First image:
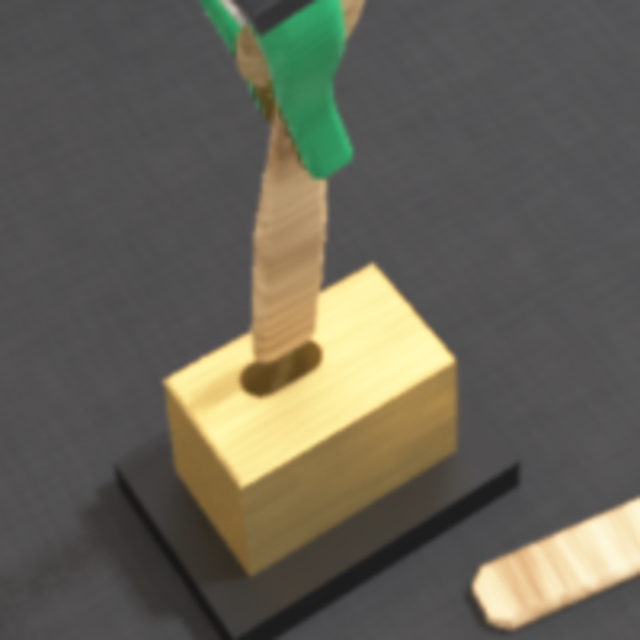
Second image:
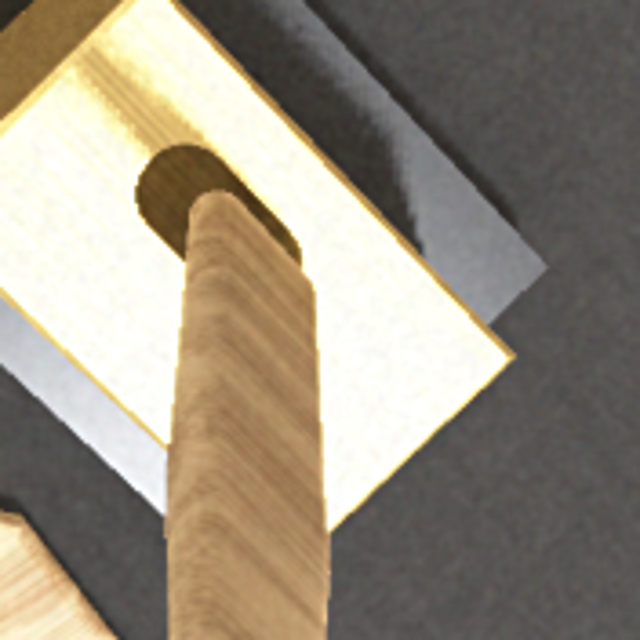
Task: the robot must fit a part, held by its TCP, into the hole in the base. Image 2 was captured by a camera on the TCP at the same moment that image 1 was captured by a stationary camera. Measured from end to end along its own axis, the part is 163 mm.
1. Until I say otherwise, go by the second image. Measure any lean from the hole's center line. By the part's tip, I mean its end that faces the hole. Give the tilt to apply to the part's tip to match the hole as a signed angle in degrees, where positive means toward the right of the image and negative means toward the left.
-12°
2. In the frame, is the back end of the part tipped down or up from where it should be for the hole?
down
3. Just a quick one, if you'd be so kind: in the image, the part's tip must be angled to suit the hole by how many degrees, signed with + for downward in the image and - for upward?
+7°
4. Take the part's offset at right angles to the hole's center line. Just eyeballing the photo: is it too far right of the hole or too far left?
It's too far right.
